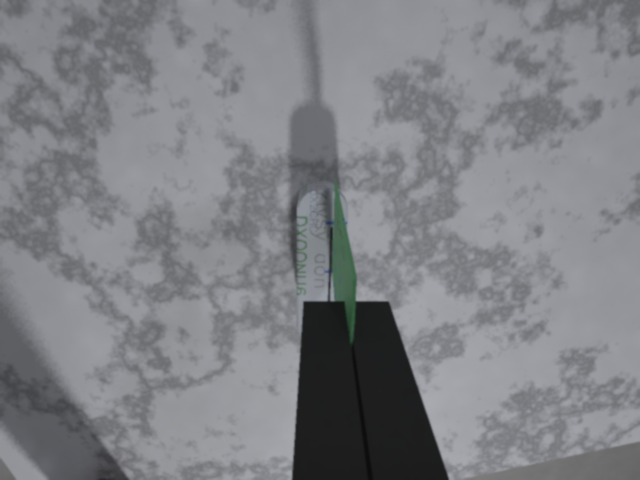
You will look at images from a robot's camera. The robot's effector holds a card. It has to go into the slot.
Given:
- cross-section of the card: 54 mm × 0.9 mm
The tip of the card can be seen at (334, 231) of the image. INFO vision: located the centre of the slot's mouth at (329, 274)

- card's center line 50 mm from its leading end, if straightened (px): (346, 268)

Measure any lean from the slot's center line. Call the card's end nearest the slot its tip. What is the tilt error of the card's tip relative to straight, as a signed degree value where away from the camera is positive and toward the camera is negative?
-8°

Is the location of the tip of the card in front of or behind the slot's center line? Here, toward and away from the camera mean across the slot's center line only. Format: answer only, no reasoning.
in front
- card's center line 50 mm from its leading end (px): (340, 286)
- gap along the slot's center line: 5.2 mm

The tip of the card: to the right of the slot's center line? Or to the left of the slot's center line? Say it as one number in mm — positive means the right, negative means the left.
7.7

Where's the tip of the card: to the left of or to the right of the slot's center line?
right
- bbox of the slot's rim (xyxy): [326, 228, 333, 316]
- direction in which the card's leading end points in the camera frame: [0.00, -0.43, 0.90]

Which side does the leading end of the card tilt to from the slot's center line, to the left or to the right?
right

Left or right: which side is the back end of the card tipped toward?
Left
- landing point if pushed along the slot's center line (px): (333, 229)
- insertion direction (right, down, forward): [-0.04, -0.29, 0.96]

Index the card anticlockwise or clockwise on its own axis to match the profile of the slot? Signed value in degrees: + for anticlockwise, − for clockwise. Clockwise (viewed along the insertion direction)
-2
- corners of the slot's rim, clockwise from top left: (330, 228), (333, 228), (329, 316), (326, 316)
